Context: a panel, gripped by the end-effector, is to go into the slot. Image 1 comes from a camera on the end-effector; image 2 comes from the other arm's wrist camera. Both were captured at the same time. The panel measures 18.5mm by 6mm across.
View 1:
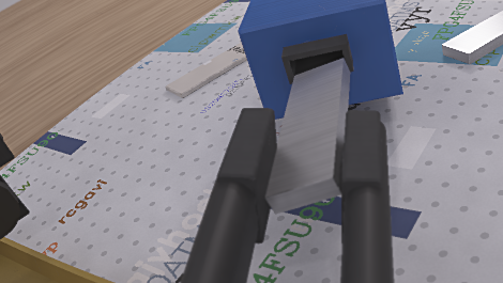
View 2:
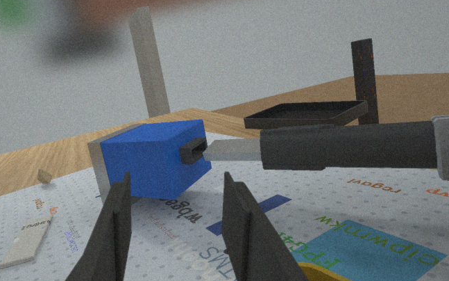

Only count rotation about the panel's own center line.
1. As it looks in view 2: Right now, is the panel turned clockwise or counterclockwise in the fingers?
Counterclockwise
